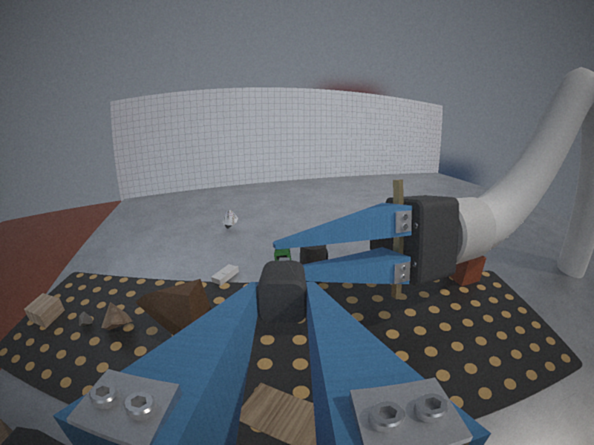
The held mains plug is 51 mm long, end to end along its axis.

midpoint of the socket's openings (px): (283, 266)
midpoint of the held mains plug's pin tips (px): (284, 268)
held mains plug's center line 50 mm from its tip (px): (281, 303)
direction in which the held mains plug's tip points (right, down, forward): [-0.01, -0.17, 0.99]
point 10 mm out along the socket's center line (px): (282, 270)
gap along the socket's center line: 16 mm
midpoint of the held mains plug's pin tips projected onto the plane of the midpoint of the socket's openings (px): (285, 260)
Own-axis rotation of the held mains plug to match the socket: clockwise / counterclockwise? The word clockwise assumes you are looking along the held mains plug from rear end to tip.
counterclockwise
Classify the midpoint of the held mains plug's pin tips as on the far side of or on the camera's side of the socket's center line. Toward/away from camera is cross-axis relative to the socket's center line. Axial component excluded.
camera's side
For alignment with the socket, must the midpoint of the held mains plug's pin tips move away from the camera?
yes
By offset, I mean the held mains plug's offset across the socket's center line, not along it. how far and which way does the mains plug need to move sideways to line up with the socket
1 mm left
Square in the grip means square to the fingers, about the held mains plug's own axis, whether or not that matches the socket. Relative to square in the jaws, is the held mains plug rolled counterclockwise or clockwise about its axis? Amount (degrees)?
0°
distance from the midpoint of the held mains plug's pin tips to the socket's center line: 4 mm
